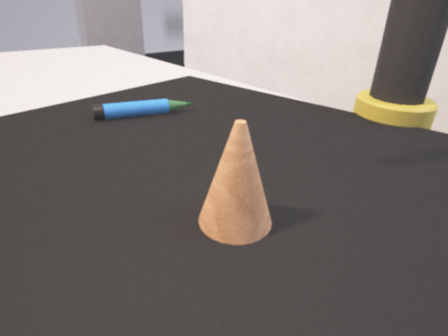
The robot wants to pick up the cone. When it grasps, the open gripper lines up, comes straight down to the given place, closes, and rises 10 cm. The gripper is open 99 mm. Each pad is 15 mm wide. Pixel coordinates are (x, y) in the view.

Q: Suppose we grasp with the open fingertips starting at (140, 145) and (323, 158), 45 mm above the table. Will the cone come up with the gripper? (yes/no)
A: yes
